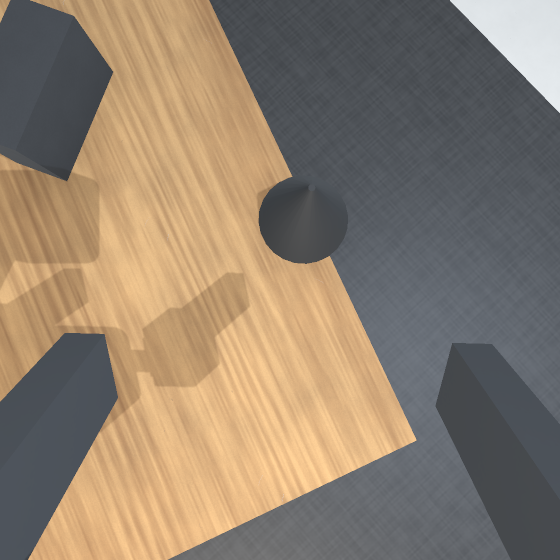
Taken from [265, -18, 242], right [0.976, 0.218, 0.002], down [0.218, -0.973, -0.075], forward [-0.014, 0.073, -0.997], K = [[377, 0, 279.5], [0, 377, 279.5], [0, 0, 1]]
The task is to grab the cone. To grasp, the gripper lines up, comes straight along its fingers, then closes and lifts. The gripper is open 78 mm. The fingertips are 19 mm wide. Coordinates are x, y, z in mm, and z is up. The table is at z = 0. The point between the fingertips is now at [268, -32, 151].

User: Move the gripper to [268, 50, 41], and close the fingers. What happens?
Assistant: It's held firmly, and lifts cleanly.

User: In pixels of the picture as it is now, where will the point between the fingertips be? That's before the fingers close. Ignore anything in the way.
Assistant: [311, 187]

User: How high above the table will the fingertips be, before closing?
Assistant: 41 mm
